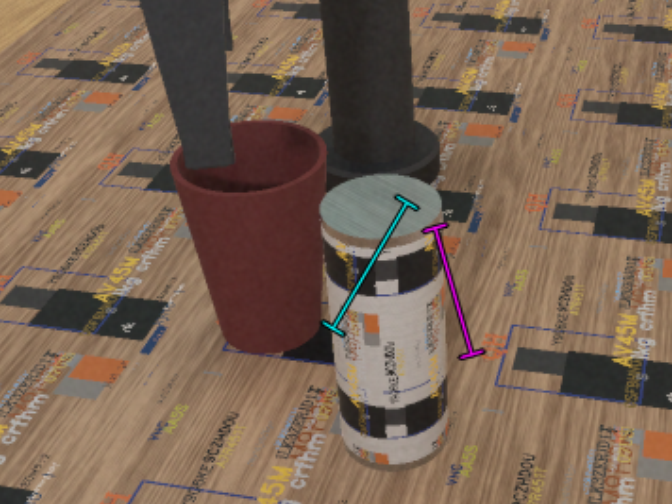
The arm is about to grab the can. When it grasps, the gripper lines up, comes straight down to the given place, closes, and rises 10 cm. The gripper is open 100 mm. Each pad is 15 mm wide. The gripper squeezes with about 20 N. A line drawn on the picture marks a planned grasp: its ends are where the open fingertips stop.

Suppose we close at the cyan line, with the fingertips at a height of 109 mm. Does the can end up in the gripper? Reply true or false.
true
